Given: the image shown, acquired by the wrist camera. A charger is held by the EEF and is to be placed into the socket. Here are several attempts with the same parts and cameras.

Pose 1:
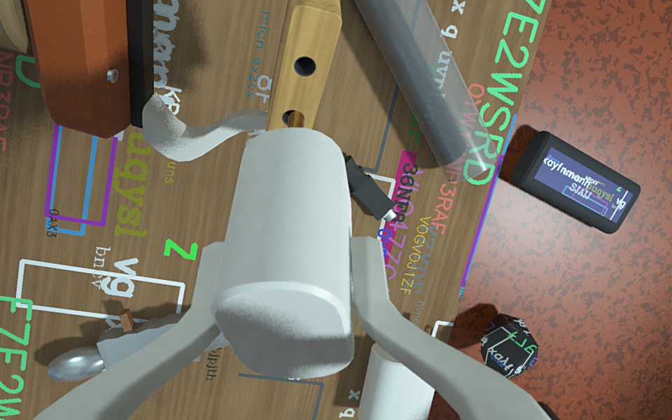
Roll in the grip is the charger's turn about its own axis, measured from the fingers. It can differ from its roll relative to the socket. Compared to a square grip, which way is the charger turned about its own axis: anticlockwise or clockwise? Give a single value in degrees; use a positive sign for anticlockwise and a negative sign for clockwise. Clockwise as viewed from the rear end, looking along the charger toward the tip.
7
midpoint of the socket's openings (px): (298, 93)
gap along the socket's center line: 17.6 mm

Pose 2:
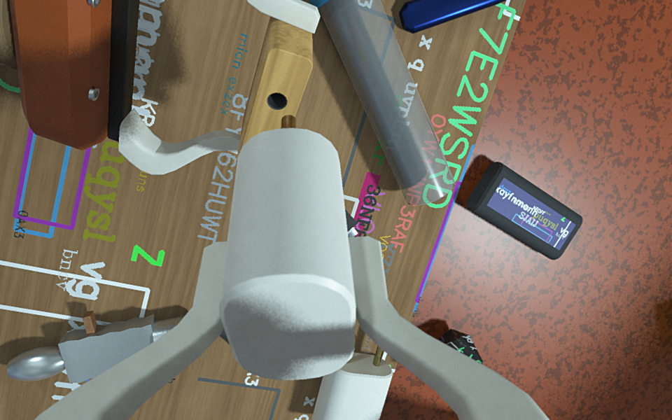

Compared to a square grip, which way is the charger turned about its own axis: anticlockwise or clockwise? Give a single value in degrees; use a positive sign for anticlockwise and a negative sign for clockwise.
0
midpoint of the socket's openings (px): (269, 124)
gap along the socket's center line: 21.4 mm

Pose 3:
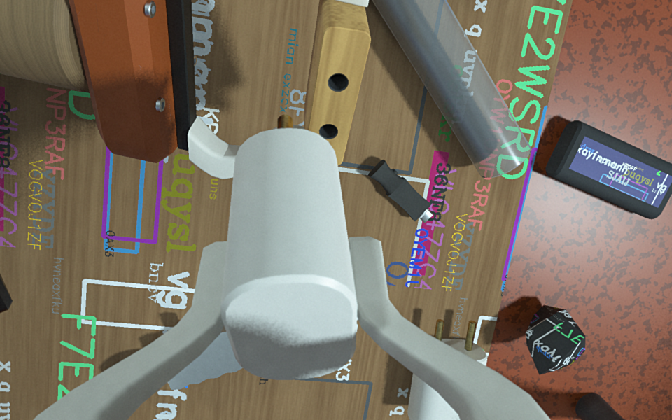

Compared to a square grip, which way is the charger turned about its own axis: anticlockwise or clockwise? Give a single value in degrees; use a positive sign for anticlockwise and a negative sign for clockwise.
0
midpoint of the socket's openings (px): (333, 108)
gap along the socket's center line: 21.0 mm

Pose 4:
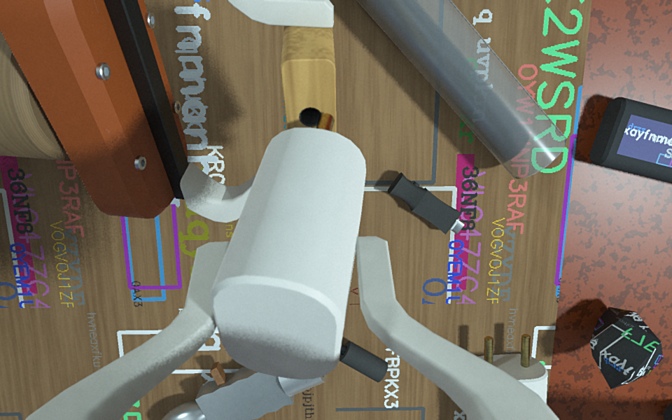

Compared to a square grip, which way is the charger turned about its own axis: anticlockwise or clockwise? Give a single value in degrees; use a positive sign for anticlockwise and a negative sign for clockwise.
-3
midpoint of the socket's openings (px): (312, 144)
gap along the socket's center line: 1.2 mm

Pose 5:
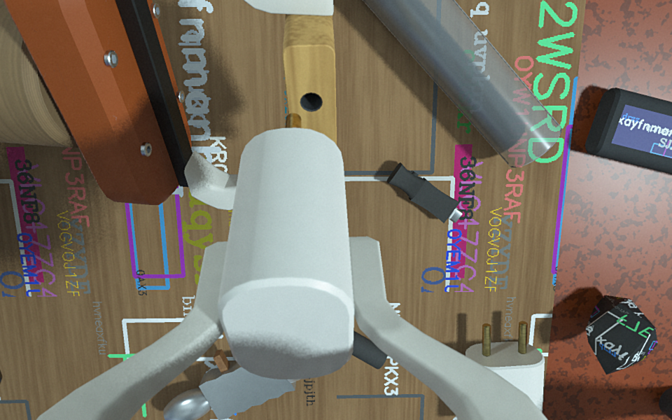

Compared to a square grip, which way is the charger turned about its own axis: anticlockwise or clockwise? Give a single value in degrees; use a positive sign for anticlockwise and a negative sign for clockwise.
0
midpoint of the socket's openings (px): (312, 128)
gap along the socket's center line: 7.6 mm

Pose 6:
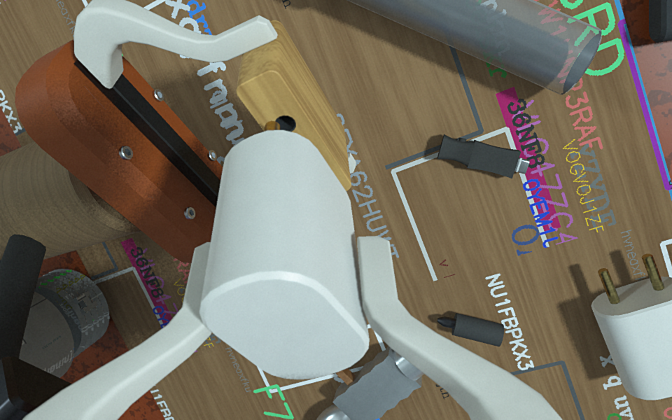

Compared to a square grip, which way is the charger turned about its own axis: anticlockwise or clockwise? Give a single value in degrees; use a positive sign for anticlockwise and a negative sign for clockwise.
26
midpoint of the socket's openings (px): (300, 146)
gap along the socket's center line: 7.9 mm

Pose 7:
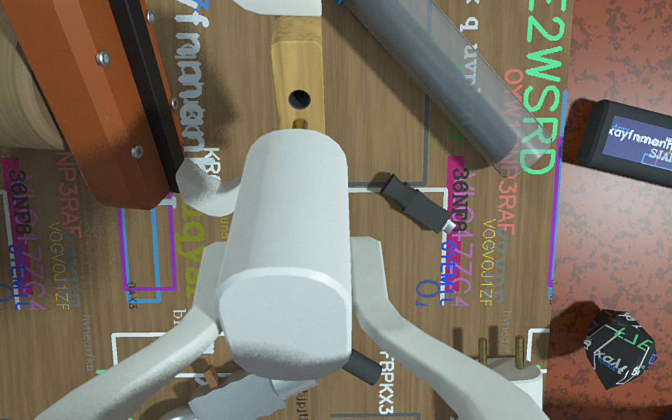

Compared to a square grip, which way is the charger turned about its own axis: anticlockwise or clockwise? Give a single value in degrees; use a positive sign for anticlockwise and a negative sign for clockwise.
0
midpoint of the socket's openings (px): (301, 127)
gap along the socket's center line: 9.0 mm

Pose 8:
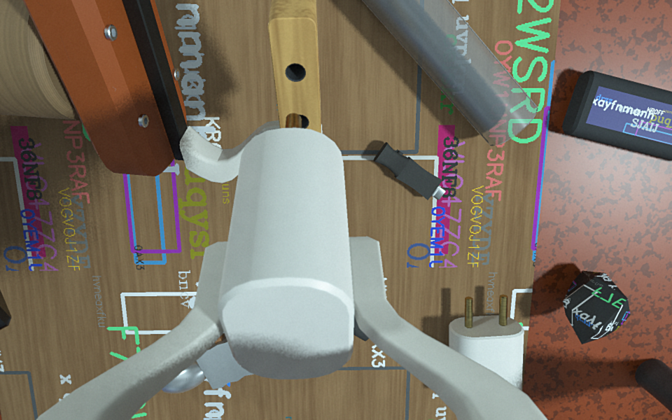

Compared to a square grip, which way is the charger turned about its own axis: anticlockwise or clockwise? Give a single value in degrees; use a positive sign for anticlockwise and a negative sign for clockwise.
0
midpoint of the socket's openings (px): (297, 98)
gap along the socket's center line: 24.6 mm
